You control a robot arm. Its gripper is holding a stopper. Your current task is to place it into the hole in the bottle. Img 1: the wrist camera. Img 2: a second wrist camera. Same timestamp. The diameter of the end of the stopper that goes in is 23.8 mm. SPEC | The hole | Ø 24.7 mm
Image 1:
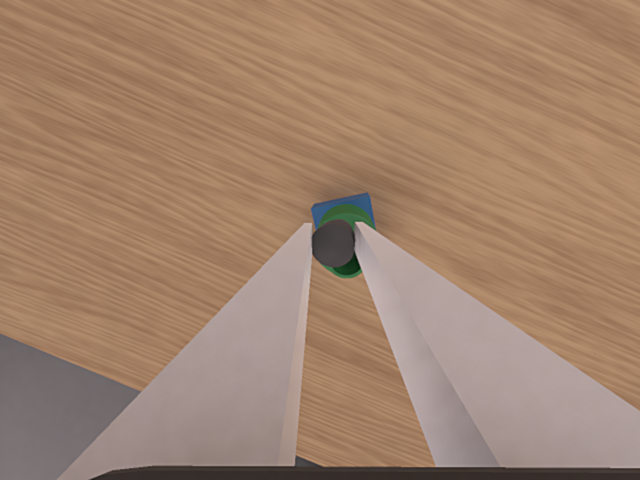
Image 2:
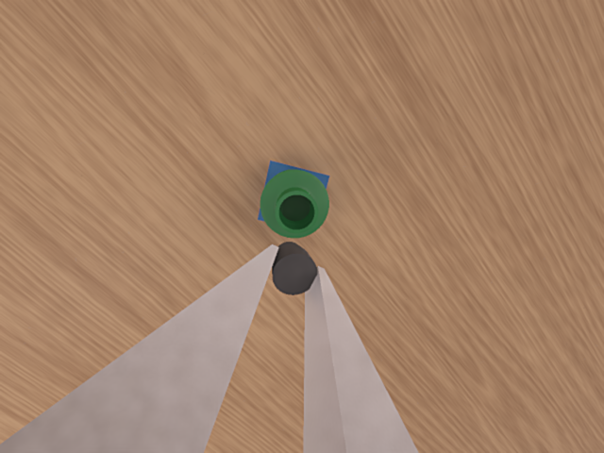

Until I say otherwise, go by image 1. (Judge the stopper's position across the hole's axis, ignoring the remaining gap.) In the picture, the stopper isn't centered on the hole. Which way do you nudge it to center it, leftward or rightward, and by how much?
Rightward, 5 mm

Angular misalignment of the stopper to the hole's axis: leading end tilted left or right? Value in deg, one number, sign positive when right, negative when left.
8

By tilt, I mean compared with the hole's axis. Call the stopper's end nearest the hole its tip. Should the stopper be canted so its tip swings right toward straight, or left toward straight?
Left

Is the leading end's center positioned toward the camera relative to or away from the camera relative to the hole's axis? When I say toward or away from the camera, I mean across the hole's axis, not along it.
toward

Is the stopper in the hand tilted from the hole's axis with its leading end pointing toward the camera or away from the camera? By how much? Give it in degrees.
0°
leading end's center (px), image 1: [339, 232]
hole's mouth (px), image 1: [346, 260]
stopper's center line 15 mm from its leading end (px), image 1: [335, 239]
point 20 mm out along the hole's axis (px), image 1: [346, 272]
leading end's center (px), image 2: [288, 254]
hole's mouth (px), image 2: [296, 212]
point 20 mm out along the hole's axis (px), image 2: [298, 218]
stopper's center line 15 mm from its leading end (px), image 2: [291, 264]
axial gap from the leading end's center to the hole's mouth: 13 mm
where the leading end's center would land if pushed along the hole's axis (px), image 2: [288, 247]
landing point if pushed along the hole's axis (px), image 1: [339, 227]

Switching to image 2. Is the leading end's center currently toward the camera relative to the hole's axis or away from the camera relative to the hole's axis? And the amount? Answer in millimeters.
away, 24 mm

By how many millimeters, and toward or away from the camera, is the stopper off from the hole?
24 mm away from the camera.

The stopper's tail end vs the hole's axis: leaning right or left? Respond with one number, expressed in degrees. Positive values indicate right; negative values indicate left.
7

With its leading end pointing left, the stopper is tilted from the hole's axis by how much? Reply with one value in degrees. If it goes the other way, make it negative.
7
